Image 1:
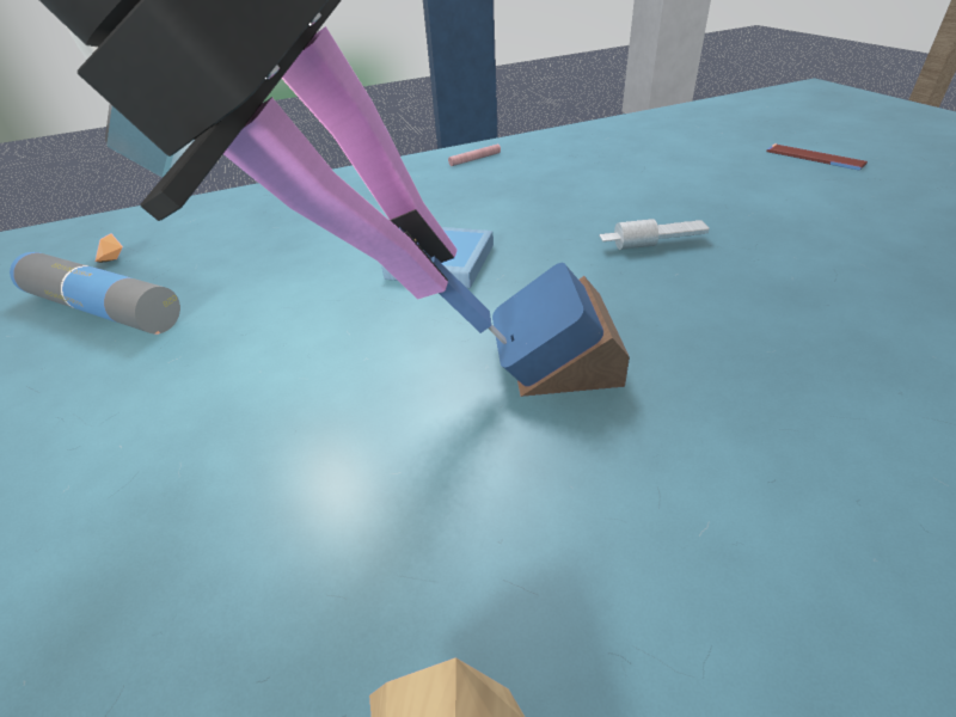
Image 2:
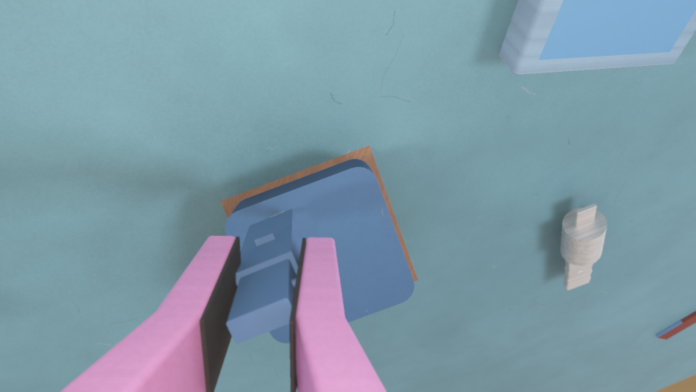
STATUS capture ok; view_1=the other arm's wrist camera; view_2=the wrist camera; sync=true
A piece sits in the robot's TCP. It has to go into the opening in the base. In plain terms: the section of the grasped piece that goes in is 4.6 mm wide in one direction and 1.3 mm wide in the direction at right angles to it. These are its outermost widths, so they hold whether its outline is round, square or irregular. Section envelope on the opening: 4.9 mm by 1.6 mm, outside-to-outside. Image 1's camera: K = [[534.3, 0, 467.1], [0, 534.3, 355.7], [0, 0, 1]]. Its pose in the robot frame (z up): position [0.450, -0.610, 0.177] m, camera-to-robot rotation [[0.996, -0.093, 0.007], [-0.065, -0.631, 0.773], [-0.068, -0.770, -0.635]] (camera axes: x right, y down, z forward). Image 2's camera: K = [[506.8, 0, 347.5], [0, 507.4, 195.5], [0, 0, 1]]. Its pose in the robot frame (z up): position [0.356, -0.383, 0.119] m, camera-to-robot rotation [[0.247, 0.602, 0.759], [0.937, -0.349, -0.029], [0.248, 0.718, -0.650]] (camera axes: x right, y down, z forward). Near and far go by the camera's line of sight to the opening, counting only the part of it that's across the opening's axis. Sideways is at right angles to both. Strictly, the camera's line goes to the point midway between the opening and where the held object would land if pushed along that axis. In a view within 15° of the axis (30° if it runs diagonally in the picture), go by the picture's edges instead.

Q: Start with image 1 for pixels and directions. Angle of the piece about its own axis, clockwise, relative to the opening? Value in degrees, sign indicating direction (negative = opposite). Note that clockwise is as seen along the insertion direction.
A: -1
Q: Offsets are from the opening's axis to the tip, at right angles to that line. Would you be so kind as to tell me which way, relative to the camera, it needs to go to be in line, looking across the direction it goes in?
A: Toward the camera
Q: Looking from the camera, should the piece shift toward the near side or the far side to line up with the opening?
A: Near side
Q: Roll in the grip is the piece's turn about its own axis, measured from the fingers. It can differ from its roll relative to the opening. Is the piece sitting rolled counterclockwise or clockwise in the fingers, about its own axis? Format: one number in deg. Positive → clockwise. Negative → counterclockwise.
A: -22
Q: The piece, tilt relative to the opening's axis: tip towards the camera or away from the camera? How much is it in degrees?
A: 3° towards
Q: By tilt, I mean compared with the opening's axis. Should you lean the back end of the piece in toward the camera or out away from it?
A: toward
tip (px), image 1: (505, 341)
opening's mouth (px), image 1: (512, 338)
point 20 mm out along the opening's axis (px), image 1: (485, 312)
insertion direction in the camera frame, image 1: [0.65, 0.56, 0.51]
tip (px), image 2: (277, 215)
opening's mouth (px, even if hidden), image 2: (283, 225)
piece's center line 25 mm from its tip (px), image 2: (274, 238)
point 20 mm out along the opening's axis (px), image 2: (277, 245)
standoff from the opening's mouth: 0.6 mm
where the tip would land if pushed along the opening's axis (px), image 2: (278, 214)
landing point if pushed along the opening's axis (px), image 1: (506, 342)
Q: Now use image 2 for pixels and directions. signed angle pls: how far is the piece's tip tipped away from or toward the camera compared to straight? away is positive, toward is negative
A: +2°
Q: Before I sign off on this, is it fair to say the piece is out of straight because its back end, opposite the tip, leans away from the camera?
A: No
